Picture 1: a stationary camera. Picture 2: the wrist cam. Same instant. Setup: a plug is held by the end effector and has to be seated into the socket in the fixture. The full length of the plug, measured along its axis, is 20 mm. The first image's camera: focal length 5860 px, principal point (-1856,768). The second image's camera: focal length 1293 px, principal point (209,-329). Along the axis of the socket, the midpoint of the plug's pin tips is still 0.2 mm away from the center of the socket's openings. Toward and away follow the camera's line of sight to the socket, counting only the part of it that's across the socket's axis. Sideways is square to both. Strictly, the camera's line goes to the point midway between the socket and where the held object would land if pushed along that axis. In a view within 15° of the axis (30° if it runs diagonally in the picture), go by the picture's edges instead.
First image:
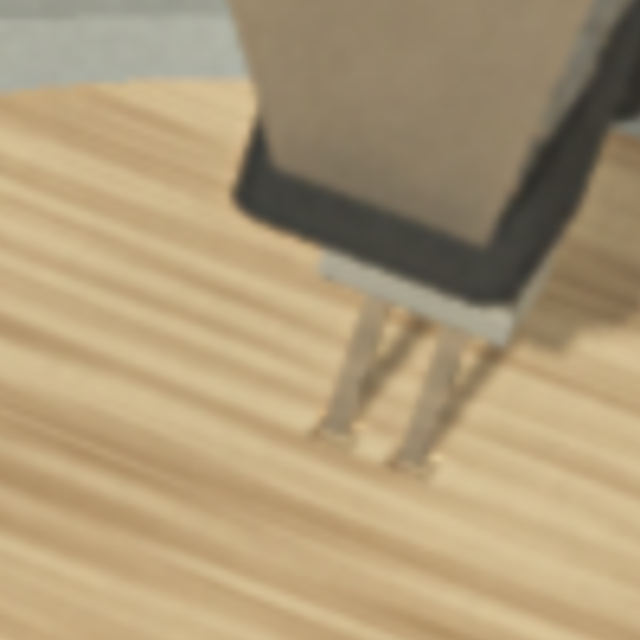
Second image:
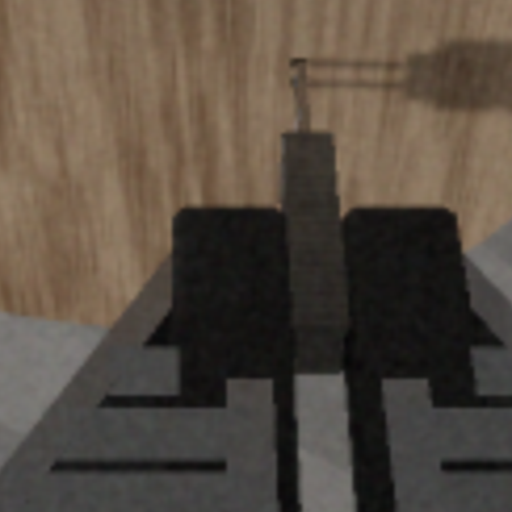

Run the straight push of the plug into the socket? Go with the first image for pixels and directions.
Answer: Yes. It's lined up and straight, so guide it straight in.
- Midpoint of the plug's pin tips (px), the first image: (374,441)
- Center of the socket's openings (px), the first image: (374,445)
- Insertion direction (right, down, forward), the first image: [0.00, 0.72, 0.70]
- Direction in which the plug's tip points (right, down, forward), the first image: [0.00, 0.72, 0.69]
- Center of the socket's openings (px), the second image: (300,73)
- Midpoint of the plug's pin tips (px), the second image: (300,75)
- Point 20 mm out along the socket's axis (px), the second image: (318,350)
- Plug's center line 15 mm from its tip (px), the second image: (313,273)
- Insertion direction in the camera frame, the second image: [0.00, -0.62, 0.78]
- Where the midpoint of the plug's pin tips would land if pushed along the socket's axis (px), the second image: (300,73)
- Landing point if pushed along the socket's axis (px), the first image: (372,445)
